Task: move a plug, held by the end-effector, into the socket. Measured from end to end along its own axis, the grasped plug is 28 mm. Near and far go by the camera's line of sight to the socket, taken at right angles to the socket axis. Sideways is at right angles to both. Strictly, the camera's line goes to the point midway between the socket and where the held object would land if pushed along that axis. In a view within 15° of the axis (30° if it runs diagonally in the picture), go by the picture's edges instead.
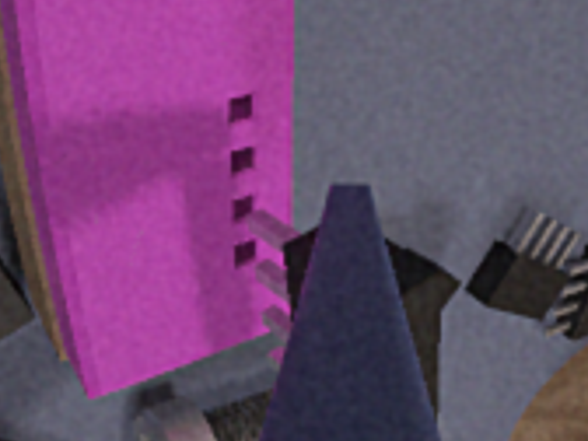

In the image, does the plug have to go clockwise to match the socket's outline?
Yes.

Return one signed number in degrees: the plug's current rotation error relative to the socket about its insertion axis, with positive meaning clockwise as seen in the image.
-4

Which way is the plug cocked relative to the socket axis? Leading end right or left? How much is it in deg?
left, 8°

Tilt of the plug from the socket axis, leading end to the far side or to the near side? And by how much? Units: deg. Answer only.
0°

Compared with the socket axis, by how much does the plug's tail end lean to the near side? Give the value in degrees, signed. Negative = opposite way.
0

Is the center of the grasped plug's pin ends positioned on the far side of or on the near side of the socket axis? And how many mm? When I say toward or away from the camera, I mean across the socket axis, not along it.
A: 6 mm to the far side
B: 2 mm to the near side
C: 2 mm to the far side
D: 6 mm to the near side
A
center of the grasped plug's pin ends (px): (265, 292)
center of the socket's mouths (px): (244, 185)
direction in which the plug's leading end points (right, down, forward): [-0.66, -0.33, 0.67]
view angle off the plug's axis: 48°

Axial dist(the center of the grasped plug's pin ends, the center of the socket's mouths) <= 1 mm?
no
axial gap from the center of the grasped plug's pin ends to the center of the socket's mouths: 12 mm
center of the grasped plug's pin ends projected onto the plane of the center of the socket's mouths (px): (226, 247)
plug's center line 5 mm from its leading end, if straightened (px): (284, 312)
